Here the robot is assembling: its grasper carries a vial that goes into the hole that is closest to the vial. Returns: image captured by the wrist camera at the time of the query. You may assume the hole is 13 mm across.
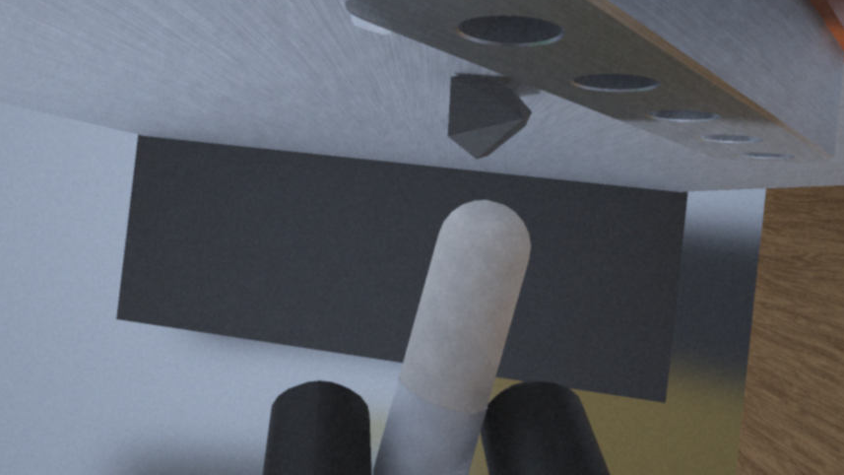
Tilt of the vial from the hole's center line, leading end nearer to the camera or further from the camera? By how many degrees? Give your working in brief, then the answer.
If it were straight, the vial would be seen about 89° from end-on
It's seen about 90° from end-on
Its back end leans 90 - 89 = 1° further from the camera, so its leading end points nearer to the camera
So: 1 degree nearer

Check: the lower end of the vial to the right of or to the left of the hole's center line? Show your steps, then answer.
Leading end at [495, 202], hole at [508, 32]
Gap along the axis ≈ 22.0 mm
Pushed straight in, it lands at [513, 39]
Its miss has a component of 5.3 px to the right
Scale that way ≈ 7.84 px/mm
Offset = 5.3 / 7.84 = 0.7 mm
So: Right

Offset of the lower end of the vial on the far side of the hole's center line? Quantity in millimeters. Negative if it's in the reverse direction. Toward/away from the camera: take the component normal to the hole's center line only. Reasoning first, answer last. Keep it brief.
Leading end at [495, 202], hole at [508, 32]
Gap along the axis ≈ 22.0 mm
Pushed straight in, it lands at [513, 39]
Its miss has a component of 6.5 px further from the camera
Scale that way ≈ 2.16 px/mm
Offset = 6.5 / 2.16 = 3.0 mm
So: 3.0

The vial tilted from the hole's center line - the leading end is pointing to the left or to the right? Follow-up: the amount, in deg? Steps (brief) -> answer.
Leading end at [495, 202]
30 mm back along its center line: [435, 416]
If it were straight, that would be at [470, 427]
The difference has a component of 36.4 px to the left
At about 7.66 px/mm, that's 36.4 / 7.66 = 4.8 mm
Its back end leans asin(4.8 / 30) = 9° that way, so its leading end points to the right
So: 9 degrees right

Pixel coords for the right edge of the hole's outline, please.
[561, 34]

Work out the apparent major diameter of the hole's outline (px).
104

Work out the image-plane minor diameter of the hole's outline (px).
29

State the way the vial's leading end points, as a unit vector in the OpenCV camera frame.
[0.26, -0.96, -0.04]

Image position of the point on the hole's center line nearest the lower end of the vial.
[490, 201]

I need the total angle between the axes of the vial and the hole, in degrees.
9
